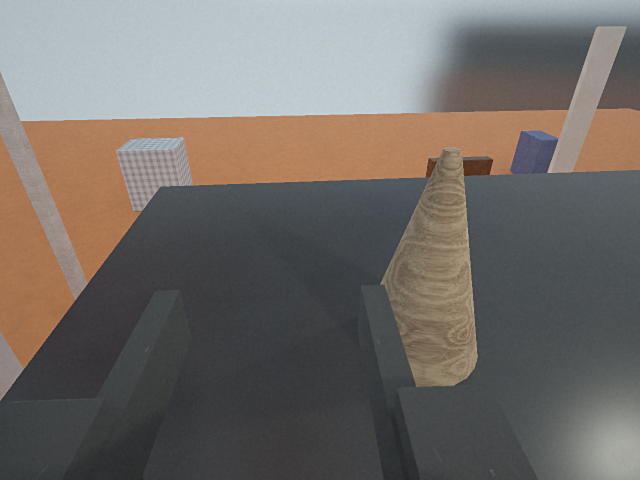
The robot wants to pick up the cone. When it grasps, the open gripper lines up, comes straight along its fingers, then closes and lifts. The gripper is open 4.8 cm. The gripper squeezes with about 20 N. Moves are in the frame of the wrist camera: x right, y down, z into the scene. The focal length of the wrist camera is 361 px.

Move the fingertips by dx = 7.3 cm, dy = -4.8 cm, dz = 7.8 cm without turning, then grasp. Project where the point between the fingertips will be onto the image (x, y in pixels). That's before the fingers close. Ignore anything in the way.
[439, 183]

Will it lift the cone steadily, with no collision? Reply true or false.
true
